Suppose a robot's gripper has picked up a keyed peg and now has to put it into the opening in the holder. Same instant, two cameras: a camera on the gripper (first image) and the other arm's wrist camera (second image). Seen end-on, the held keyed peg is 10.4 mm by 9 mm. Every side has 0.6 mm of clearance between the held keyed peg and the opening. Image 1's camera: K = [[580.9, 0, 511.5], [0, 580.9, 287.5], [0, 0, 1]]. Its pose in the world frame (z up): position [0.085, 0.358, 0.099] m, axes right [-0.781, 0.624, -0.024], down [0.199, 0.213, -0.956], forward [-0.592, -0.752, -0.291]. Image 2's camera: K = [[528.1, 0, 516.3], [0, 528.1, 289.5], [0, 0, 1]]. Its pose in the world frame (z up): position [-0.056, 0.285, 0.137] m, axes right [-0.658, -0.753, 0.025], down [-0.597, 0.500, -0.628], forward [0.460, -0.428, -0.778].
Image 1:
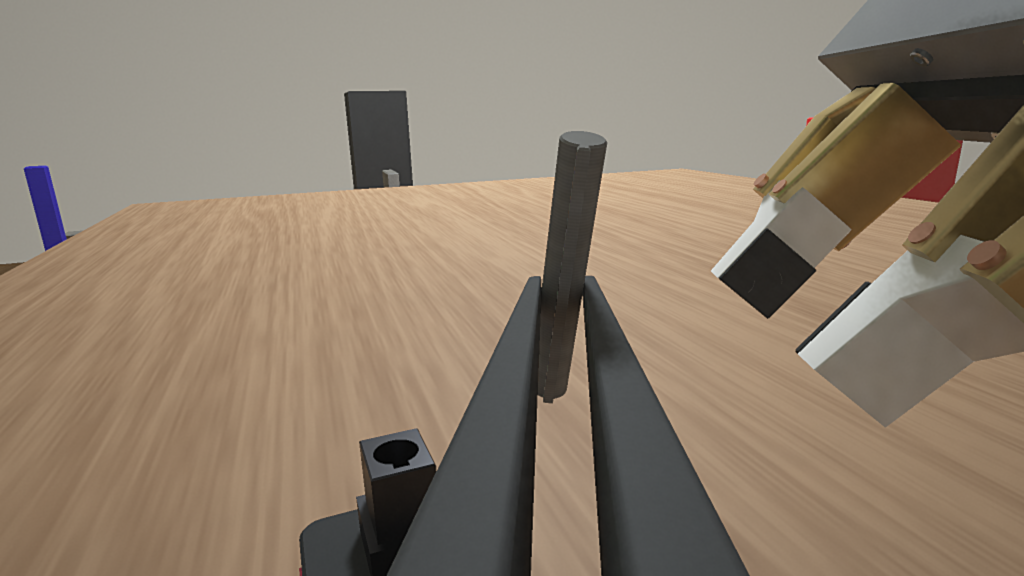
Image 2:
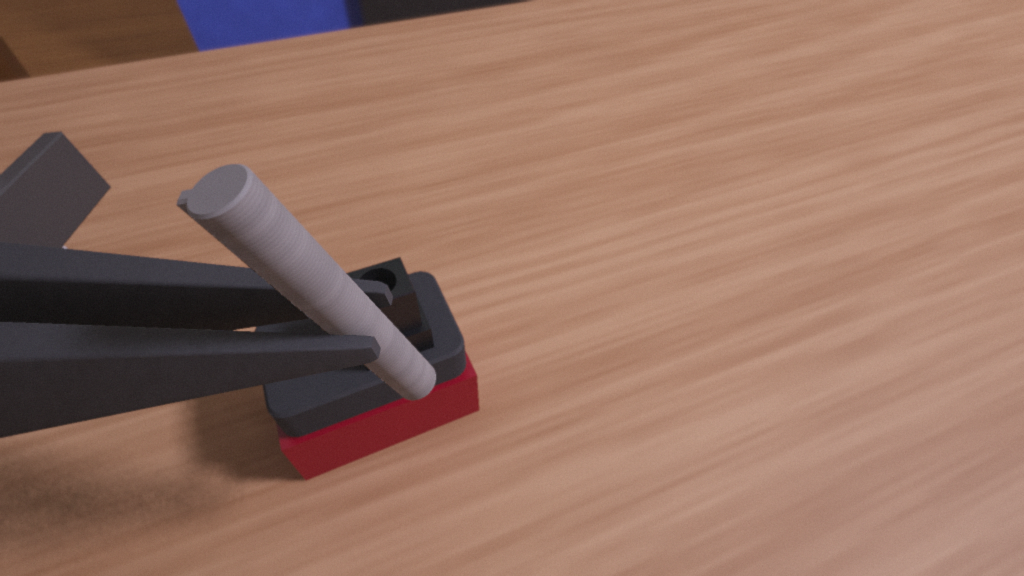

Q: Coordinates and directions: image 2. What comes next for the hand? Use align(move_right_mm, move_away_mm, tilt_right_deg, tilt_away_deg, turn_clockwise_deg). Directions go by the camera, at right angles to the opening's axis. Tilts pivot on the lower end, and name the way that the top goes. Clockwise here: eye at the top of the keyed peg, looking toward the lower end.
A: align(-3.0, 37.7, 17, 0, -27)
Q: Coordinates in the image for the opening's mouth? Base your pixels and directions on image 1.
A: [396, 451]
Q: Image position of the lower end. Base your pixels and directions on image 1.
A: [548, 387]
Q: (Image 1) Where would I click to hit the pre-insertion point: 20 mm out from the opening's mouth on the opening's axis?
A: [388, 369]
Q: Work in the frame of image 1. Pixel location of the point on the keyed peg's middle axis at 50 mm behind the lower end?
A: [575, 197]
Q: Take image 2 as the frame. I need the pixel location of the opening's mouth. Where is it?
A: [377, 282]
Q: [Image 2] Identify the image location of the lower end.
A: [417, 381]
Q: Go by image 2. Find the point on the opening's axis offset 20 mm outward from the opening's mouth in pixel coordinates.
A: [362, 229]
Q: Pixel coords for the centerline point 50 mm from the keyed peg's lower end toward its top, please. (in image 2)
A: [277, 246]
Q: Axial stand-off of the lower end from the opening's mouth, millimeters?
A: 8 mm
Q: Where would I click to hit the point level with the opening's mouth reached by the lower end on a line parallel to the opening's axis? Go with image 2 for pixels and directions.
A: [421, 398]
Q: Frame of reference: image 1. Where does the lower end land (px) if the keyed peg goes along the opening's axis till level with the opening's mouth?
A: [548, 416]
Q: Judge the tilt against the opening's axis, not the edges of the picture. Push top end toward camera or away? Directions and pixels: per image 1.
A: away
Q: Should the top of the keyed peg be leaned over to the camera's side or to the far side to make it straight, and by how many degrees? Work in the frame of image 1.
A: To the far side, 16 degrees.
